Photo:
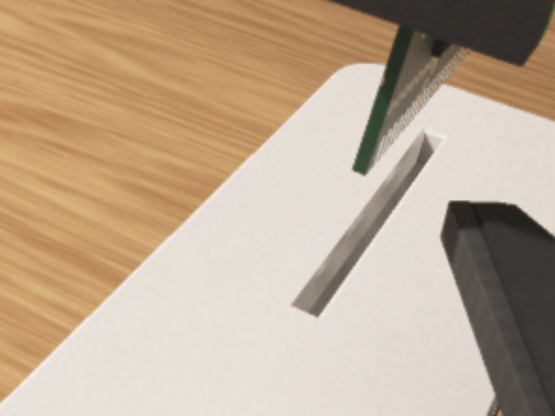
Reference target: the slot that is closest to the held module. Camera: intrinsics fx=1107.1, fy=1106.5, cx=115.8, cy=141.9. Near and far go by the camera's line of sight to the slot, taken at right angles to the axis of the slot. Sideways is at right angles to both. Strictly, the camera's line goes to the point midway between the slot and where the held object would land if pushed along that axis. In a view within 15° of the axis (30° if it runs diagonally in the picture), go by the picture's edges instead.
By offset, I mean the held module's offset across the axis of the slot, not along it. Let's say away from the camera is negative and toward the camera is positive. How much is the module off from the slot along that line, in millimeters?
+4.6 mm

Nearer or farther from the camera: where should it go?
farther

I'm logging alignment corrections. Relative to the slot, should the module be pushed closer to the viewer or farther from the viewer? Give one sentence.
It should be pushed farther from the viewer.

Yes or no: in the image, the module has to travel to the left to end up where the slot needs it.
Yes

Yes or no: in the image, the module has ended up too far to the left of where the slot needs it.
No

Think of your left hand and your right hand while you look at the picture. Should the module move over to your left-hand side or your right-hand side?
It should move over to the left-hand side.

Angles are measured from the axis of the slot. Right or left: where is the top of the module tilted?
right

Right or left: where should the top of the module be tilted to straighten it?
left
